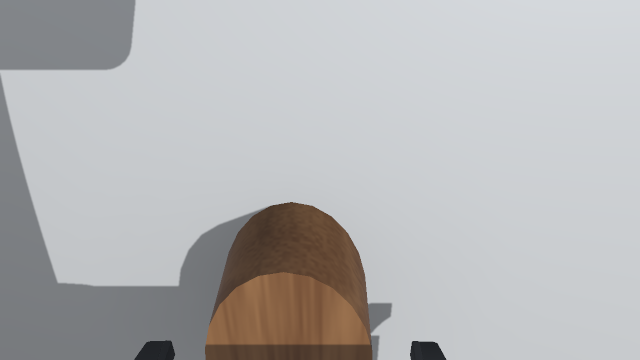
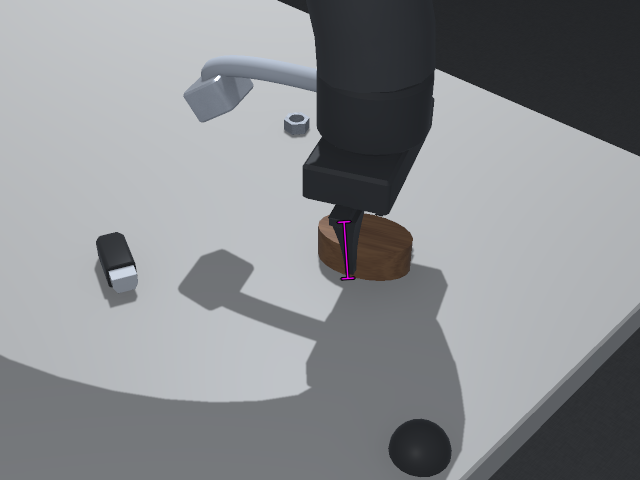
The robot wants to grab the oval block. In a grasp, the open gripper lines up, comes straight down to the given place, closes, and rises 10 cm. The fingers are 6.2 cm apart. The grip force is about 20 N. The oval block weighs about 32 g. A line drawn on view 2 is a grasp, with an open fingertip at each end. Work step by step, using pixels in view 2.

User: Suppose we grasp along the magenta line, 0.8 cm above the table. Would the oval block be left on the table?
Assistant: Open fingertips: [344, 221] and [347, 278]
Way in: clear.
The fingers overlap it by 1.7 cm from their tips.
Width at the pads: 3.9 cm
Once gripped, the pads press on it about 15° from head-on.
Weight: about 32 g
Center of mass: [364, 246], 1.3 cm horizontally from the middle of where it's gripped
The pads can hold that.
Answer: No.
